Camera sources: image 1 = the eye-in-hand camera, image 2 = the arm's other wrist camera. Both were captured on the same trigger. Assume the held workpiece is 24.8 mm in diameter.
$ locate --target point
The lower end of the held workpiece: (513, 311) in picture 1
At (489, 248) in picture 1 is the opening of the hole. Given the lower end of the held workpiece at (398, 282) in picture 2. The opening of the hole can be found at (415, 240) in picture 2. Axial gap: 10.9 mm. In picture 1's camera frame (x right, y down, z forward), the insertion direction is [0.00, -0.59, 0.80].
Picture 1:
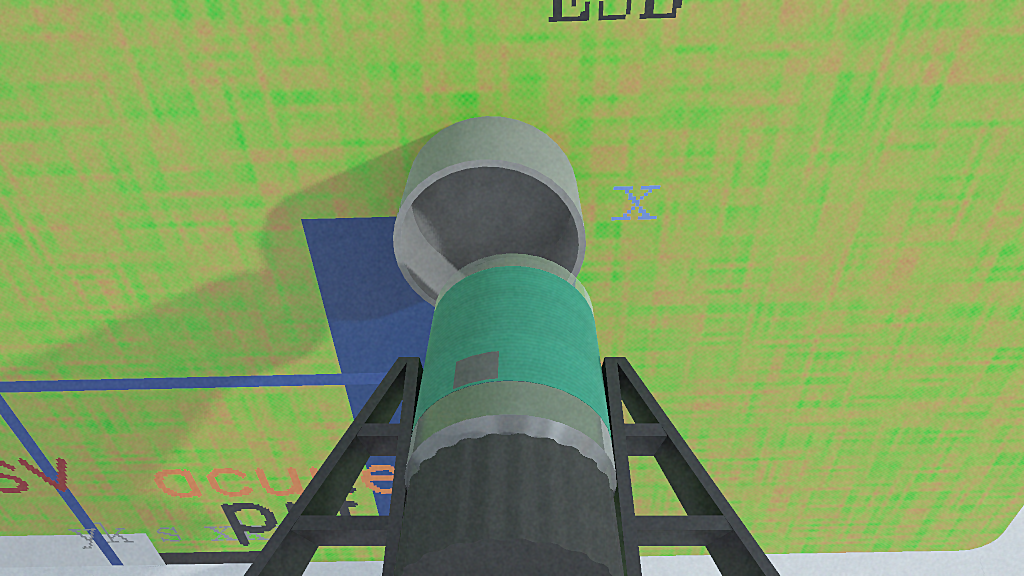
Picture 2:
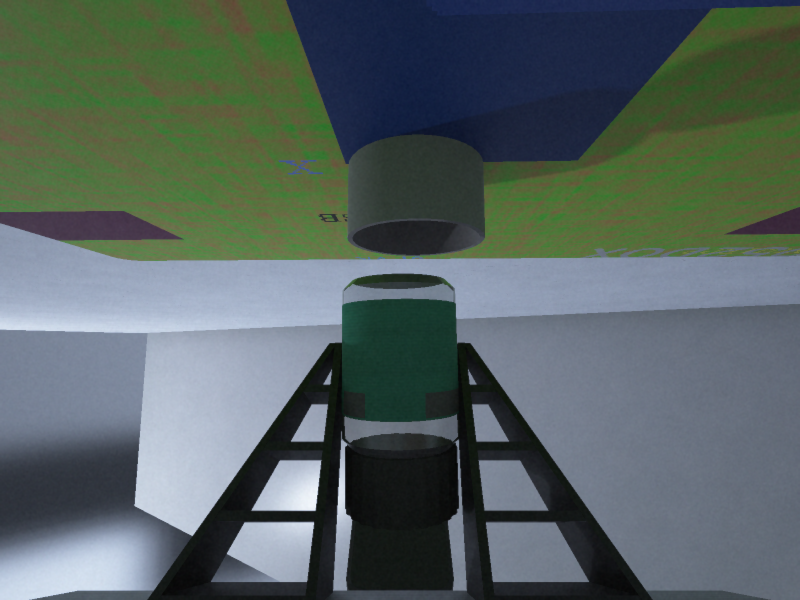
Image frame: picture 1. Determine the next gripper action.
Shift the held workpiece 4.2 mm to the left and 4.8 mm toward the viewer. Then push it straight in.
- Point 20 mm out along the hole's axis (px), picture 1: (485, 324)
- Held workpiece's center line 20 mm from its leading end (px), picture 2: (399, 373)
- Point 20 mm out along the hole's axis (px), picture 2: (416, 324)
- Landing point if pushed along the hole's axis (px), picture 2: (398, 234)
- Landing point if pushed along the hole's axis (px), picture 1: (513, 272)
